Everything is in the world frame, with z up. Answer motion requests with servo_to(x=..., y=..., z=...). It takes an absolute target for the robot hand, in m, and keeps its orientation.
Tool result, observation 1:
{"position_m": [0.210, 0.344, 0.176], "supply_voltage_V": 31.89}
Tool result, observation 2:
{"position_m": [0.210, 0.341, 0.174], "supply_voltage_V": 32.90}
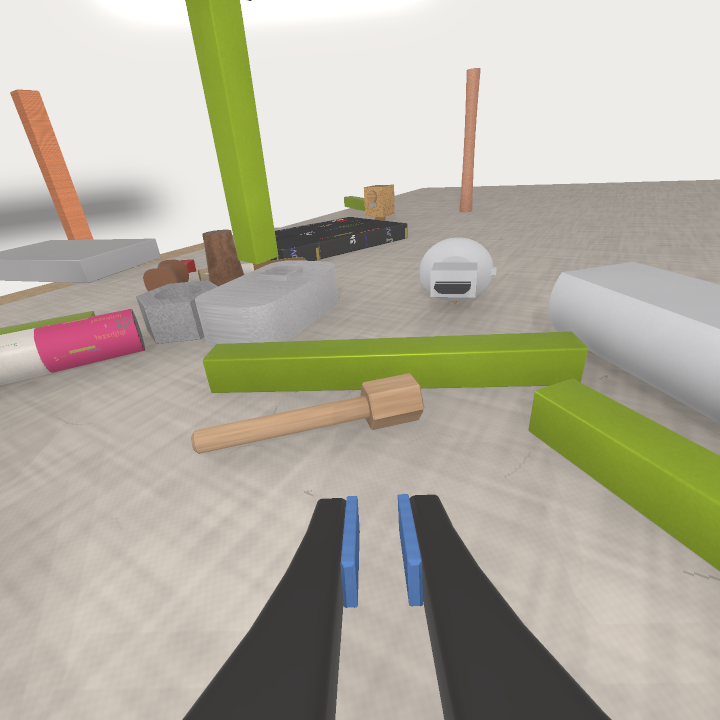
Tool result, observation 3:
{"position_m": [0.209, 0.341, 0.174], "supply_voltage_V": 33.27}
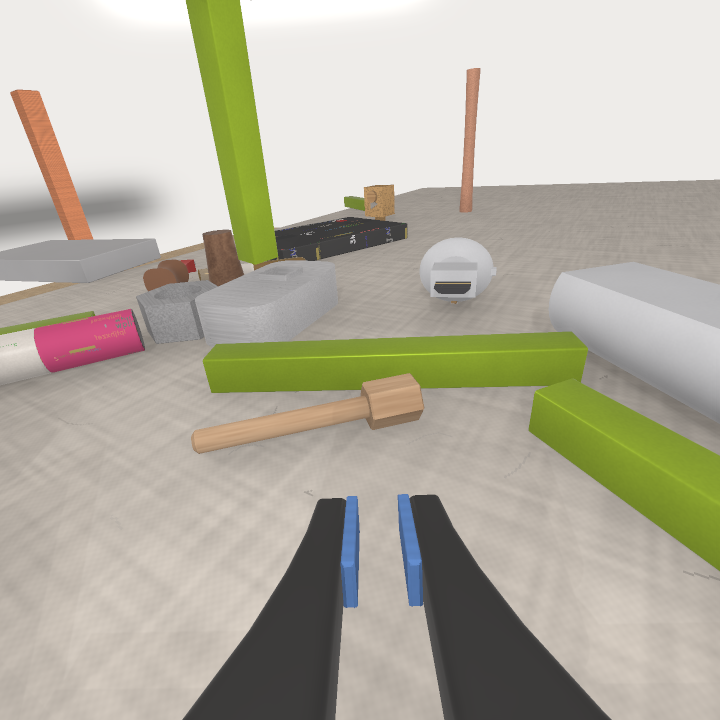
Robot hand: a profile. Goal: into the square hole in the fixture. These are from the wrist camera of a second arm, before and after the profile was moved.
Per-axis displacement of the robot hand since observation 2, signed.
[-0.001, 0.000, 0.000]
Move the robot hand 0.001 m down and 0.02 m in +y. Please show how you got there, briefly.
Now at [0.209, 0.341, 0.174]
Move by [0.000, 0.020, -0.001]
x: 0.209 + 0.000 = 0.209
y: 0.341 + 0.020 = 0.361
z: 0.174 - 0.001 = 0.173
Final answer: servo_to(x=0.209, y=0.361, z=0.173)
